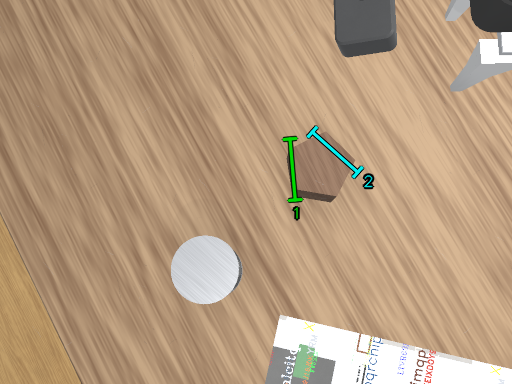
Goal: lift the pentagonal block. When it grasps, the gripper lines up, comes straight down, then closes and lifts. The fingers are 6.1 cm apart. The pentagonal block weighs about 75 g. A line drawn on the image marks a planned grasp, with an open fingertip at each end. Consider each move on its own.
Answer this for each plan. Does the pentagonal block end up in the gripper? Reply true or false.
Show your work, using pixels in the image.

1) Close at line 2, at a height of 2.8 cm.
Open fingertips: [312, 132] and [357, 172]
Way in: clear.
The fingers overlap it by 1.6 cm from their tips.
Width at the pads: 4.6 cm
Once gripped, the pads press on it about 20° from head-on.
Weight: about 75 g
Center of mass: [317, 169], 2.5 cm horizontally from the middle of where it's gripped
The pads can hold that.
Answer: true

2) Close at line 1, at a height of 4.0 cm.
Open fingertips: [289, 138] and [295, 199]
Way in: clear.
The fingers overlap it by 0.4 cm from their tips.
Width at the pads: 4.3 cm
Once gripped, the pads press on it about 20° from head-on.
Weight: about 75 g
Center of mass: [317, 169], 2.6 cm horizontally from the middle of where it's gripped
The pads can hold that.
Answer: true
